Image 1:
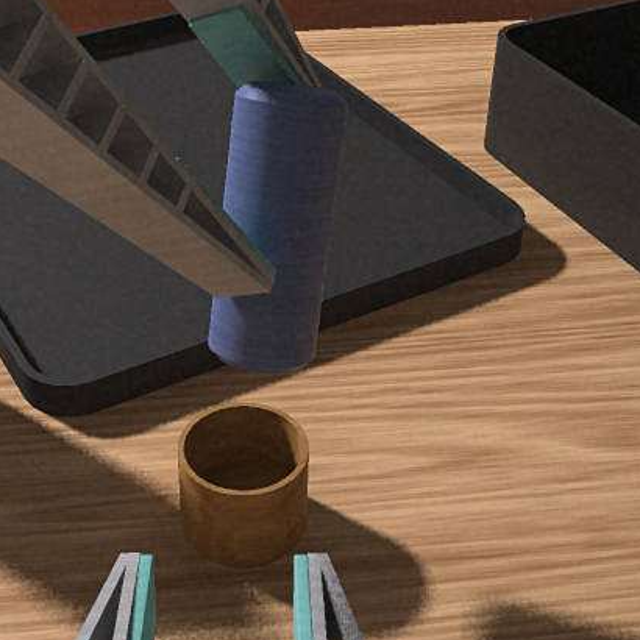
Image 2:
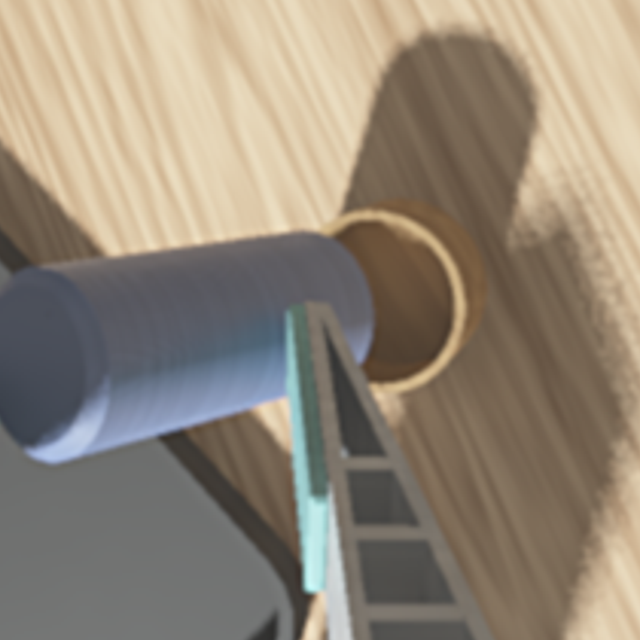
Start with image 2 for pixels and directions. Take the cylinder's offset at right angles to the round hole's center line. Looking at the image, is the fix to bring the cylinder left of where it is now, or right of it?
The fix is to bring it right.
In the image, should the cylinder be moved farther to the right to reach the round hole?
Yes
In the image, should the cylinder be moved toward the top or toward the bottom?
Bottom
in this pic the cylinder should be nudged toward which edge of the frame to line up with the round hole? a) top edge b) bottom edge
b
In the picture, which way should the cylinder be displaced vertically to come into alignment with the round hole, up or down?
Down
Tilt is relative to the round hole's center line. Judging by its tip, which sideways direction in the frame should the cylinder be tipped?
Left
